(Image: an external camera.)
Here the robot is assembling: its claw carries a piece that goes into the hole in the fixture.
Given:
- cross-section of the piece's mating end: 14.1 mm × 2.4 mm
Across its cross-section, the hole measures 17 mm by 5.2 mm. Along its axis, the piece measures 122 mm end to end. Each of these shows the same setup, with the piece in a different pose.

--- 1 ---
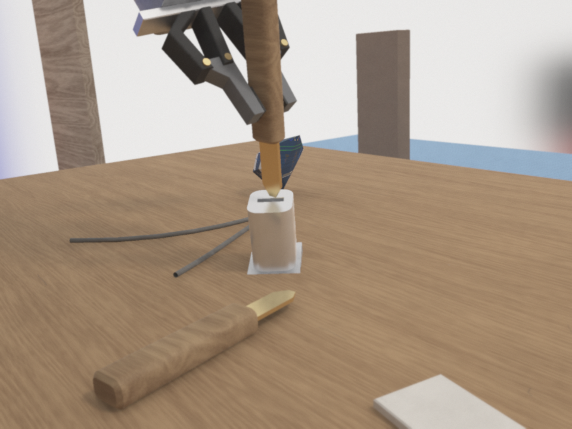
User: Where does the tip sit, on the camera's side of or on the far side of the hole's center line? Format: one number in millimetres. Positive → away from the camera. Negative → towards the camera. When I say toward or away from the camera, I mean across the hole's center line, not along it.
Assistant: -0.1

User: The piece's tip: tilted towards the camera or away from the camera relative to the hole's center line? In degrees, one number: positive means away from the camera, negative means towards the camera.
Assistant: -1

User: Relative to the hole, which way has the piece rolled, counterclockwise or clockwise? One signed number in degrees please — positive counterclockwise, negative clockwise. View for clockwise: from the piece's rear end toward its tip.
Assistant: -34
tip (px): x=273, y=196
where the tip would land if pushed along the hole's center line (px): x=273, y=199

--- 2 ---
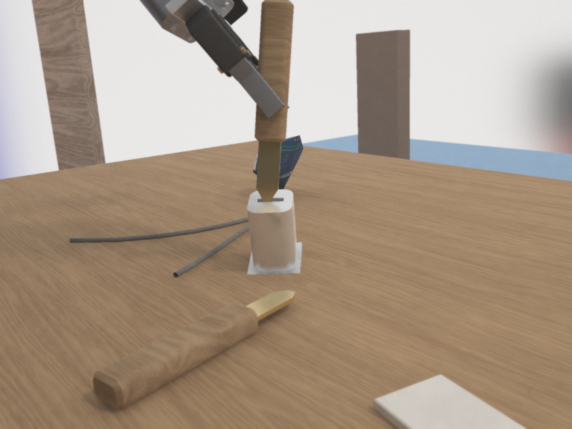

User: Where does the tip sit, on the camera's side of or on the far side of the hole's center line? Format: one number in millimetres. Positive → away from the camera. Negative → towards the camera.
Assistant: -2.5

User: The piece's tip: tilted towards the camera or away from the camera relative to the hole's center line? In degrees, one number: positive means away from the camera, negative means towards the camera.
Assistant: -19

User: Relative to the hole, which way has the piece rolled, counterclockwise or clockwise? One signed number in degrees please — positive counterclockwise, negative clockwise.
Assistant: -2
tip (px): x=266, y=201
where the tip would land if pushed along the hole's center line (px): x=266, y=201

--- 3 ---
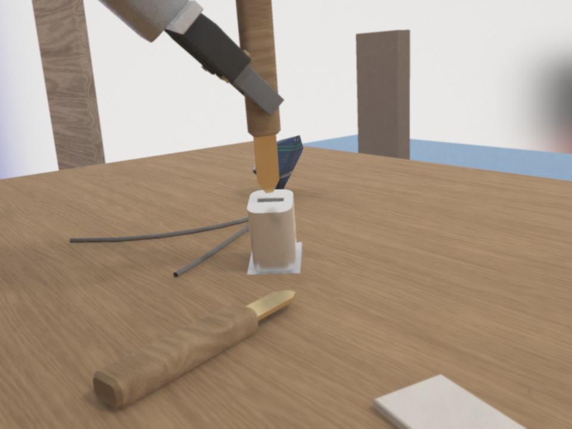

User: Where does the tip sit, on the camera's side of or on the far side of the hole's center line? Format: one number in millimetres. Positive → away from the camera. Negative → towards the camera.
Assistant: -1.8

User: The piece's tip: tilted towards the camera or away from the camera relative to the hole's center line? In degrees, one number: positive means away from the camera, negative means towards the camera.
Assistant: -6

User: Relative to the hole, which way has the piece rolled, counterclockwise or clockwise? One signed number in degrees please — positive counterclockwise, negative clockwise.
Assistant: 22
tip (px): x=269, y=192
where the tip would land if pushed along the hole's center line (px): x=270, y=201

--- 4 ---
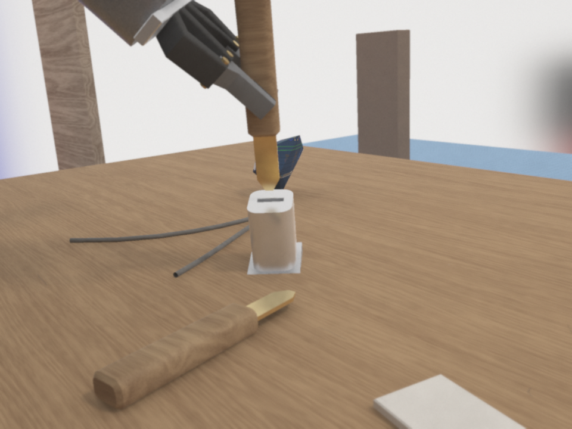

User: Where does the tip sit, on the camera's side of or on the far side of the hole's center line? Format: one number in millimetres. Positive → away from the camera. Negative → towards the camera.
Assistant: 0.0

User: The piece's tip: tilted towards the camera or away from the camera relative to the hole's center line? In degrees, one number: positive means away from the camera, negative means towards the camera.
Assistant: 0

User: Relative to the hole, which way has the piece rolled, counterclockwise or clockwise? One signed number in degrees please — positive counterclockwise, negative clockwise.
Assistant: 0
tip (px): x=269, y=190
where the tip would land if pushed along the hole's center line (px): x=270, y=199

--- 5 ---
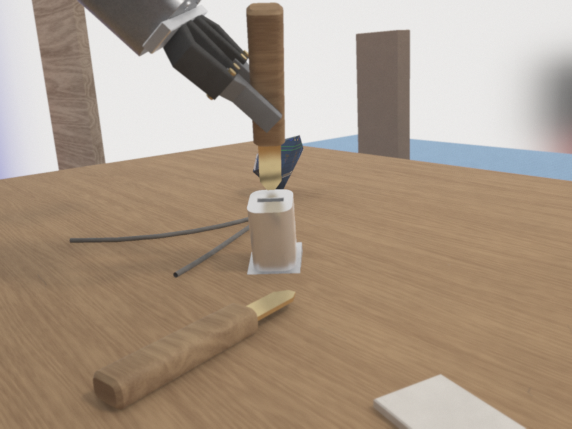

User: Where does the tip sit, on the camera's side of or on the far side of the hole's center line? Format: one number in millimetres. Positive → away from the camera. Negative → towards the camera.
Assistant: 12.2

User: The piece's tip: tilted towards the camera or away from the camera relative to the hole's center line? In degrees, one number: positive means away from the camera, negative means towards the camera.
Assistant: 14

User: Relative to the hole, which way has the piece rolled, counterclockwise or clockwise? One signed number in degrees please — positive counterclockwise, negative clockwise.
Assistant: 5
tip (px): x=270, y=189
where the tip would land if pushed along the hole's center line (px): x=271, y=191

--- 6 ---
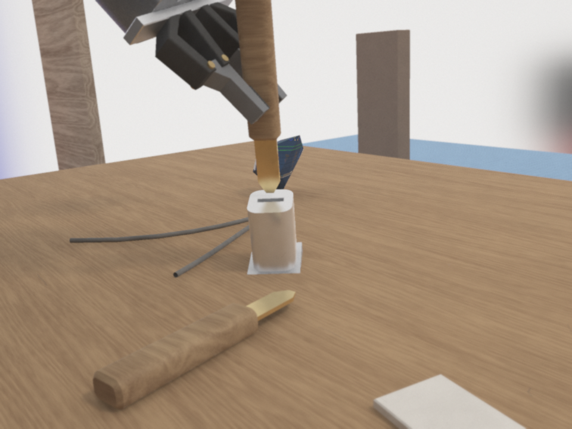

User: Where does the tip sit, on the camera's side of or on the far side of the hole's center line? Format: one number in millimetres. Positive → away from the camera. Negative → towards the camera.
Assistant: 5.2

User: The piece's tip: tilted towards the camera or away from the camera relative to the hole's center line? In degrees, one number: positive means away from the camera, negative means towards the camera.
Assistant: 0

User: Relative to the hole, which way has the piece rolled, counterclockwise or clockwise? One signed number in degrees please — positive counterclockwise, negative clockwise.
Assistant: -5
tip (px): x=270, y=192
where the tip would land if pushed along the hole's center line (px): x=270, y=196

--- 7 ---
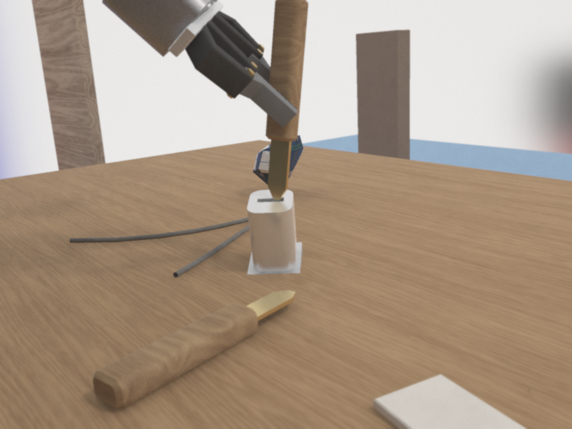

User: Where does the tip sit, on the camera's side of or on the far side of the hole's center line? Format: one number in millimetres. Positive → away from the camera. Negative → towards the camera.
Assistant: -1.1

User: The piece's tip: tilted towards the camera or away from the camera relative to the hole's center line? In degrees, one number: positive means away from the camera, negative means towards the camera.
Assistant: -16

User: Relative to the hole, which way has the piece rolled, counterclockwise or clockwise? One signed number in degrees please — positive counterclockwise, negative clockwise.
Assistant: -31
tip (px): x=276, y=199
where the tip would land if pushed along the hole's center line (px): x=276, y=200

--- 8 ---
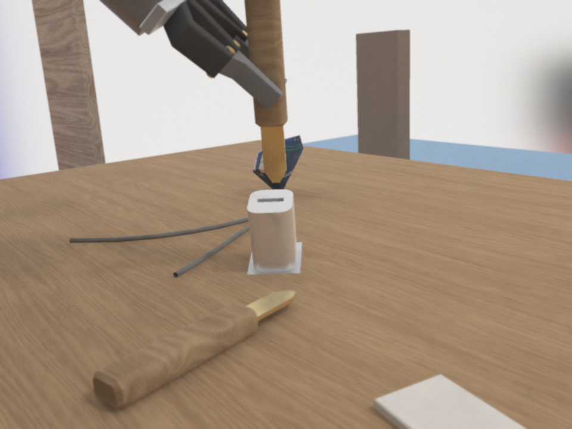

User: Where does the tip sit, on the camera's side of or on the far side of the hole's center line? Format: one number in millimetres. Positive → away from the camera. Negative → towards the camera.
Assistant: 1.5

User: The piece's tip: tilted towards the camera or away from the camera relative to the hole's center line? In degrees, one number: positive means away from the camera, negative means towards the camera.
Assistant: -3

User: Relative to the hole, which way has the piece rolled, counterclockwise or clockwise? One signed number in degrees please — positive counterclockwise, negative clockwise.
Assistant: -3
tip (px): x=276, y=182
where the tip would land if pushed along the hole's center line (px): x=277, y=198
